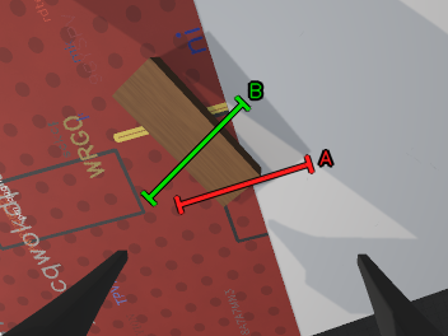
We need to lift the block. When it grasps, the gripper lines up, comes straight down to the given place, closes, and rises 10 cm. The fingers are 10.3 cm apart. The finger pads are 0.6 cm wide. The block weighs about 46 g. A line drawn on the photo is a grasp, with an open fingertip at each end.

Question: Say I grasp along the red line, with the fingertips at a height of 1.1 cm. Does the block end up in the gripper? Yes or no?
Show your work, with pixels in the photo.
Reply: Open fingertips: (179, 205) and (309, 164)
Way in: clear.
The fingers overlap it by 0.9 cm from their tips.
They meet a corner or a slope.
That's too steep for friction to hold.
Answer: No
